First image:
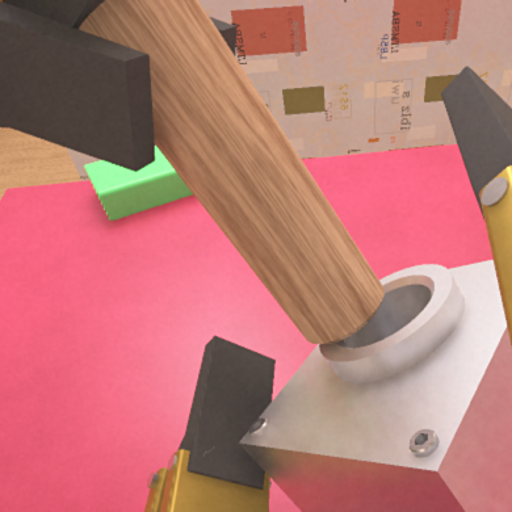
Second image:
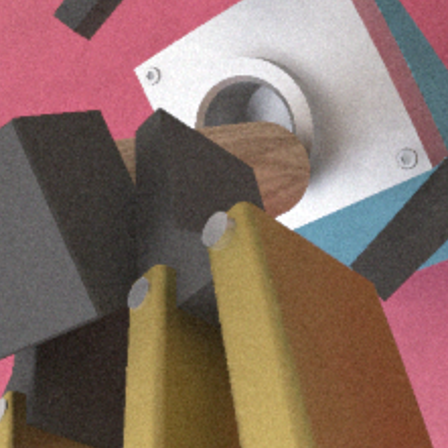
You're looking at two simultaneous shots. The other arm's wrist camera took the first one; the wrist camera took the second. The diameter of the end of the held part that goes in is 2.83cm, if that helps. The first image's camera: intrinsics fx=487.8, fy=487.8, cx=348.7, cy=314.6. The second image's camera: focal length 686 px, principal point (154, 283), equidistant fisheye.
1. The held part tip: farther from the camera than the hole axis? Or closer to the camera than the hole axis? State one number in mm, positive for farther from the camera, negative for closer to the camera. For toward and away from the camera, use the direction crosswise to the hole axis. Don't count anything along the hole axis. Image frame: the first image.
9
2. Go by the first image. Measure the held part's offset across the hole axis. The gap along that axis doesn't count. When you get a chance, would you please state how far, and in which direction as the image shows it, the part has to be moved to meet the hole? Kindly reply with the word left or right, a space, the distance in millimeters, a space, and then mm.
right 10 mm
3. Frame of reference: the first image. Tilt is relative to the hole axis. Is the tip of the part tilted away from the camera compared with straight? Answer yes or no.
yes
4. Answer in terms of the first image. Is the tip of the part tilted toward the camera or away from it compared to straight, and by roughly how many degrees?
Away from the camera, 2°
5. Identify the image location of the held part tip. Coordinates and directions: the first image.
(347, 316)
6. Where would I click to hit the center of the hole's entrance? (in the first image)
(382, 309)
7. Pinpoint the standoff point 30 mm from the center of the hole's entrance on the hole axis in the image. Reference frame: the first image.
(327, 222)
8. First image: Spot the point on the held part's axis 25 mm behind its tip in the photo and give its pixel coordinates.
(300, 251)
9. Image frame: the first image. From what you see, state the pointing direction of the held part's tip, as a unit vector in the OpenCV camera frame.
[0.52, 0.74, 0.41]
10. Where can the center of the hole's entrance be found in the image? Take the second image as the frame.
(243, 130)
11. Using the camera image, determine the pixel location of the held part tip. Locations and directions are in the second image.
(266, 169)
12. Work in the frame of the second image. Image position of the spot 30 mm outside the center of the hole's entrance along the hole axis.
(196, 140)
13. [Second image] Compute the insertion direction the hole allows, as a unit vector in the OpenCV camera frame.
[0.52, -0.28, 0.81]
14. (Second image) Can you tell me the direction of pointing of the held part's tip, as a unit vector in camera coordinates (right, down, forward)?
[0.50, -0.25, 0.83]
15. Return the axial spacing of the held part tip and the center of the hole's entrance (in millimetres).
1
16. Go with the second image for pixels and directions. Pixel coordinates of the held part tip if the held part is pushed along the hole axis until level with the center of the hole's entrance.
(267, 168)
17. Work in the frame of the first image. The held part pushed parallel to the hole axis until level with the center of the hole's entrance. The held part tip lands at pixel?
(348, 317)
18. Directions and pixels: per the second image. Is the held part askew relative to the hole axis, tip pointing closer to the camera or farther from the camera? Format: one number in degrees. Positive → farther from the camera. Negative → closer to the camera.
2
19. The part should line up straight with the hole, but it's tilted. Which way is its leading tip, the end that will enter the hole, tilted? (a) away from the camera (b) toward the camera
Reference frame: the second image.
a
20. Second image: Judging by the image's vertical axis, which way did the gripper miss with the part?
Down
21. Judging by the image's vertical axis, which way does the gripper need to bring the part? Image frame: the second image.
Up
